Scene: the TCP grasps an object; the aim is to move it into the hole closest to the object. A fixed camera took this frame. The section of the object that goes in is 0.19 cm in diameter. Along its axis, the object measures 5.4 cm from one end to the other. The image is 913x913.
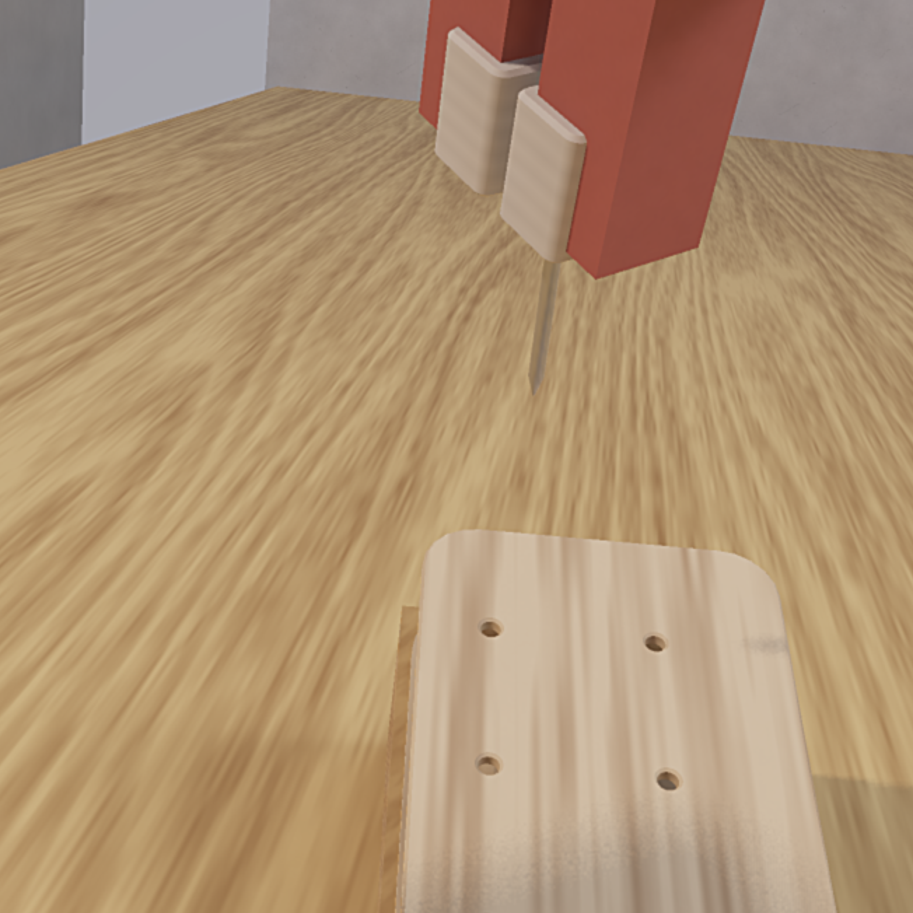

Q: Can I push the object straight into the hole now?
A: Yes. It's lined up and straight, so slide it straight in.
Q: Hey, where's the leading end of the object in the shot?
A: (533, 395)
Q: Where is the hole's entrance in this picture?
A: (490, 627)
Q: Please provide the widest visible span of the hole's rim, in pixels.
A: 21
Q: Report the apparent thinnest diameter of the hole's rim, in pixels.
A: 16
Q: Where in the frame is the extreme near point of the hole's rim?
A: (489, 635)
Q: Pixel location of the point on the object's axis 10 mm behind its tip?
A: (543, 325)
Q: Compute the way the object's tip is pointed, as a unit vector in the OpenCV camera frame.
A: [-0.07, 0.76, 0.65]
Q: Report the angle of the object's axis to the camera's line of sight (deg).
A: 53
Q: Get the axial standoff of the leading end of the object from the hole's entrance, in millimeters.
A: 41.7
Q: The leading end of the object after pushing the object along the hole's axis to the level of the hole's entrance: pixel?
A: (492, 630)
